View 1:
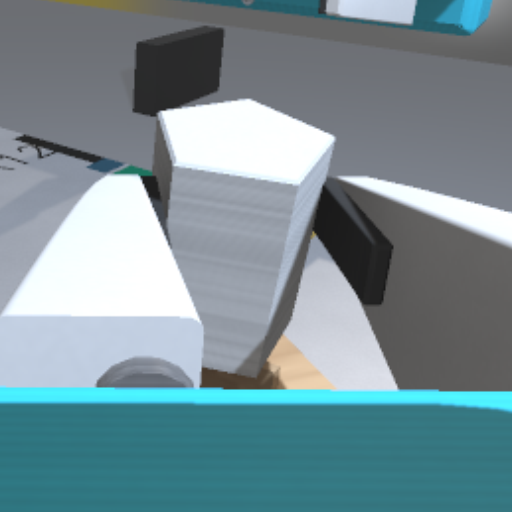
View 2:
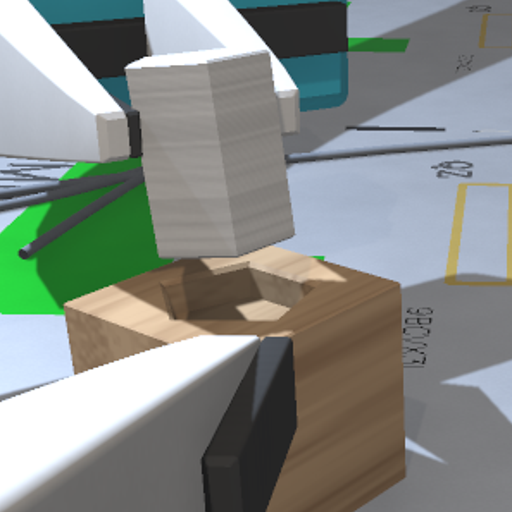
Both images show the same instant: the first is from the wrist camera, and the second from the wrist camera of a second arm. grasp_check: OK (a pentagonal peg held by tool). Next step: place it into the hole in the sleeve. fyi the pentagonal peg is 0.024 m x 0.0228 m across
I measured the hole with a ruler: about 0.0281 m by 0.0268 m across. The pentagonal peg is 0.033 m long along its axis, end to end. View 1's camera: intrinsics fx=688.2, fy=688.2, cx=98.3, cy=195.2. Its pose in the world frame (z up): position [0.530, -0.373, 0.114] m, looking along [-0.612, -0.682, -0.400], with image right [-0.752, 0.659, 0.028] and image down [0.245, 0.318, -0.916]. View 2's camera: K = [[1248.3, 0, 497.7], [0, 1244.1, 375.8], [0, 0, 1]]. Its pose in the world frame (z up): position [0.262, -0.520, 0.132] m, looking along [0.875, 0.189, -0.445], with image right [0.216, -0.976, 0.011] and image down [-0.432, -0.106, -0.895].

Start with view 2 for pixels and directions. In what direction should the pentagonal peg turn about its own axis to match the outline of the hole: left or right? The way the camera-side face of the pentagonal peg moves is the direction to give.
right
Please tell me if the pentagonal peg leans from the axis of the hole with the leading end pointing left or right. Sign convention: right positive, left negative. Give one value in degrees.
4
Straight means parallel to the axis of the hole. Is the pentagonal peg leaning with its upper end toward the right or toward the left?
Its upper end is leaning toward the left.
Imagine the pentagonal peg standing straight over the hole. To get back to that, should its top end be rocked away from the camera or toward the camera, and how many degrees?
Toward the camera, 8 degrees.
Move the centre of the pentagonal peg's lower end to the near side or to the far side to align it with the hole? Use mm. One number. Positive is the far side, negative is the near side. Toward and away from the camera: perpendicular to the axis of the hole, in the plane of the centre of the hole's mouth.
2.7
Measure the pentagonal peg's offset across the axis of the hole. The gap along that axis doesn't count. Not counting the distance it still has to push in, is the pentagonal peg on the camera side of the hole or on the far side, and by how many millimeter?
On the camera side, 2.7 mm.
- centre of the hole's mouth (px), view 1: (193, 384)
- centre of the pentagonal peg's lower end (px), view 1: (211, 322)
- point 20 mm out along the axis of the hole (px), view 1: (205, 275)
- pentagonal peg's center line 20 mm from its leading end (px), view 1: (229, 216)
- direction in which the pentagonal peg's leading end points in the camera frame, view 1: [-0.04, 0.85, 0.53]
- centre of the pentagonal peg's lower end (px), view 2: (224, 243)
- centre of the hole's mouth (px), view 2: (235, 291)
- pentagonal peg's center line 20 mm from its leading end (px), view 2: (206, 131)
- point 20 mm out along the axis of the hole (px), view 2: (226, 187)
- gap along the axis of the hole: 10.5 mm
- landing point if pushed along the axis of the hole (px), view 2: (229, 298)
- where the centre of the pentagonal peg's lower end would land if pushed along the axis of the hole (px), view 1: (205, 377)
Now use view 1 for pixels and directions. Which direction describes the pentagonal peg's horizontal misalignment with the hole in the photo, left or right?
Right
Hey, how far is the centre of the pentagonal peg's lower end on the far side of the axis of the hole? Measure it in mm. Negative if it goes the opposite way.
2.4
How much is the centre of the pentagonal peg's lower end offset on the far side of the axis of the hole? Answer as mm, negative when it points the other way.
2.4
